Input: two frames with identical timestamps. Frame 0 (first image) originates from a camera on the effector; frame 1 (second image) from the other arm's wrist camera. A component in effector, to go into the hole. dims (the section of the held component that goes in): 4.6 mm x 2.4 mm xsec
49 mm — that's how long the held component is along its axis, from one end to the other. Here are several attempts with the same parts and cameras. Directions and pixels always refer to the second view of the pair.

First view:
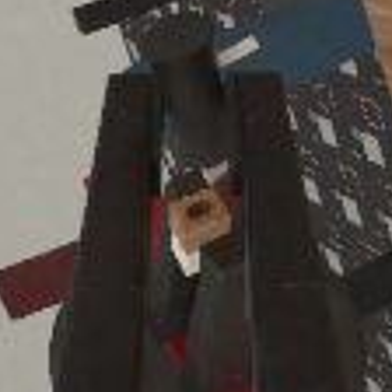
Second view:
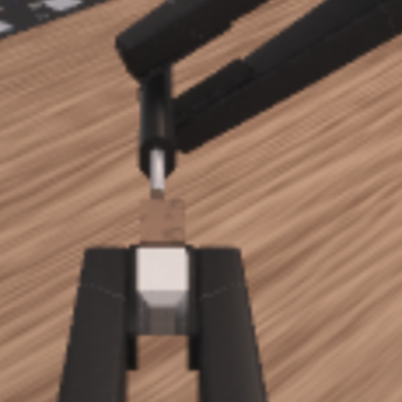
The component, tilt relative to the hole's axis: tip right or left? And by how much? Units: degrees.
right, 1 deg
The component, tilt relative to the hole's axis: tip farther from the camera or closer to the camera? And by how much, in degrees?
farther, 7 deg
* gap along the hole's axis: 0.0117 m

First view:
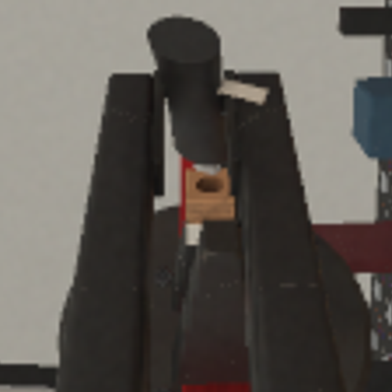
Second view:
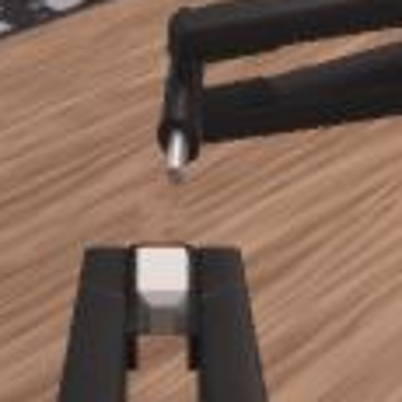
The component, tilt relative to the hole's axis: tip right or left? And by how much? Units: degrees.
left, 4 deg
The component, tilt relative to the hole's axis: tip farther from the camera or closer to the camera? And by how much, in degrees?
farther, 4 deg
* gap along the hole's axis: 0.0121 m

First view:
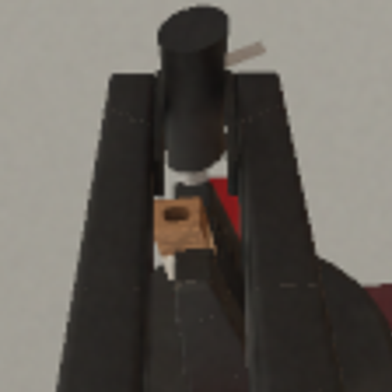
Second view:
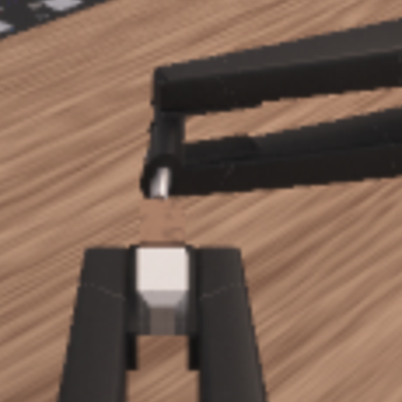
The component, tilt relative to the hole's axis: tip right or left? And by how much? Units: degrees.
left, 4 deg
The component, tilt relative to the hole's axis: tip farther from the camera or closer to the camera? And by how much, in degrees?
closer, 7 deg
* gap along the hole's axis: 0.0117 m

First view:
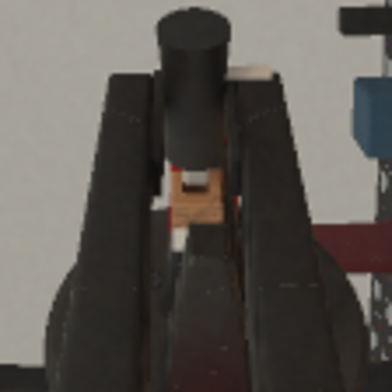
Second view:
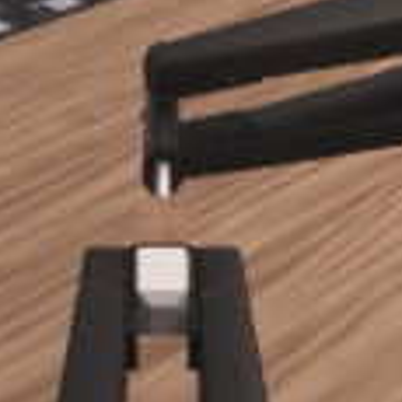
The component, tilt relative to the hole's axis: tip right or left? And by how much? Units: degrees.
0 deg
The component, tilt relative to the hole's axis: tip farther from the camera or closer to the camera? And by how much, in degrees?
0 deg
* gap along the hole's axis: 0.0038 m

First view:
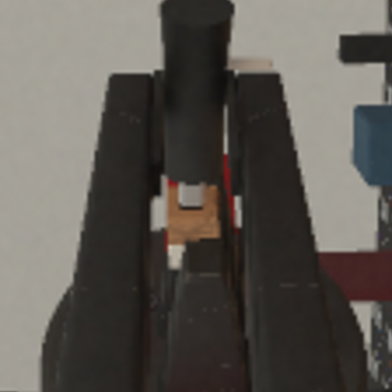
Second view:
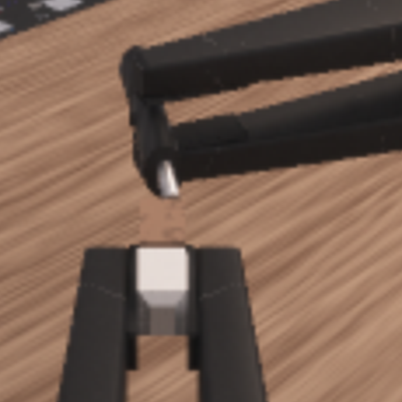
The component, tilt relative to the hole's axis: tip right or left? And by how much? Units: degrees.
right, 8 deg
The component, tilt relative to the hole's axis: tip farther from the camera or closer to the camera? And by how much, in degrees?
closer, 2 deg
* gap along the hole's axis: 0.0045 m
